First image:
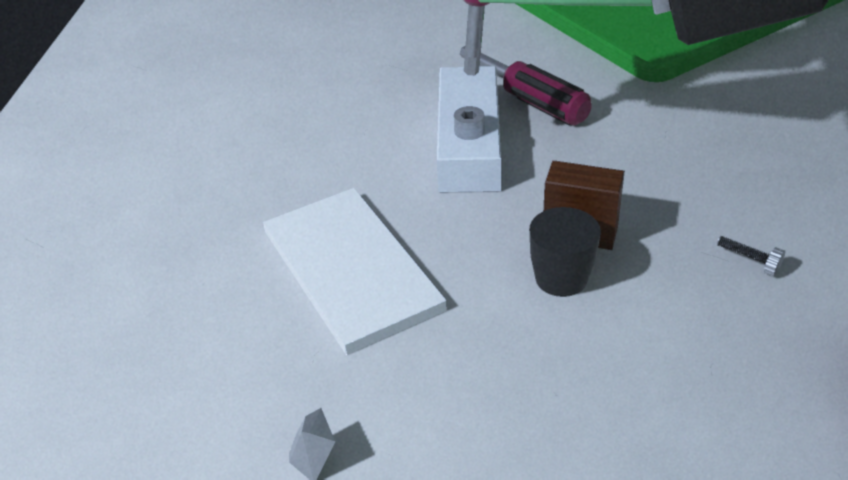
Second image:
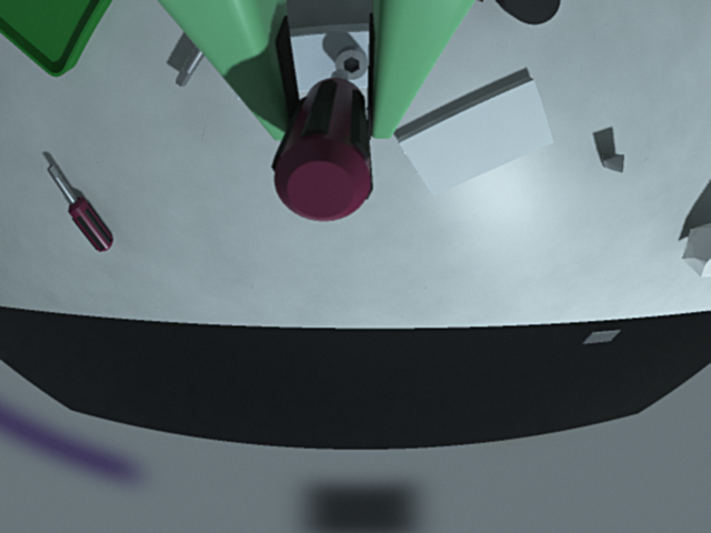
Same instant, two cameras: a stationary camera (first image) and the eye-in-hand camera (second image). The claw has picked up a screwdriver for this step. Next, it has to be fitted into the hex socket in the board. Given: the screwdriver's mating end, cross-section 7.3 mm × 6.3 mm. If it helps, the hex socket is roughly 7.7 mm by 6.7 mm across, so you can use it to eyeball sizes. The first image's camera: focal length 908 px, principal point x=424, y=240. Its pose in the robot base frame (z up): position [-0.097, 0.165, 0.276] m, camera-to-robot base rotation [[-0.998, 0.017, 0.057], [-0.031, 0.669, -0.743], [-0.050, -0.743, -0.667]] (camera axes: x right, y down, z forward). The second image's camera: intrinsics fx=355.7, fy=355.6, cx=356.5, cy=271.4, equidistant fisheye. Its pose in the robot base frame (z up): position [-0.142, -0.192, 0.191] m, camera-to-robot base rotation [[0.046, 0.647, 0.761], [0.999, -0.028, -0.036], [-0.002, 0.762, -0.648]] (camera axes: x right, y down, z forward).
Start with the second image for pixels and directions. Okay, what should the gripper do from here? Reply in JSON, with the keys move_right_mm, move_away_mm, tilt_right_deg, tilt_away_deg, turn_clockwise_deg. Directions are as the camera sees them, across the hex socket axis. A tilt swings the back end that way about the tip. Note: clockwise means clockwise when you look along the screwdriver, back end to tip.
{"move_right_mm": 4.1, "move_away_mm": 0.8, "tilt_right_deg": 0, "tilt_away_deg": 5, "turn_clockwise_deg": -3}
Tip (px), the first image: x=471, y=72
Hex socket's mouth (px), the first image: x=468, y=114
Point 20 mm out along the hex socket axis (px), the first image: x=468, y=78
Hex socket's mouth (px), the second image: x=351, y=65
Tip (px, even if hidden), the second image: x=340, y=76
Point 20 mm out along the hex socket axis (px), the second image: x=350, y=78
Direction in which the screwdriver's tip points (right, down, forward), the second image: [0.00, -0.70, 0.71]
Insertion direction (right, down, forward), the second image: [0.00, -0.76, 0.65]
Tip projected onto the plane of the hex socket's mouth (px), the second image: x=342, y=62
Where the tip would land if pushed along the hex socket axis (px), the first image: x=471, y=109
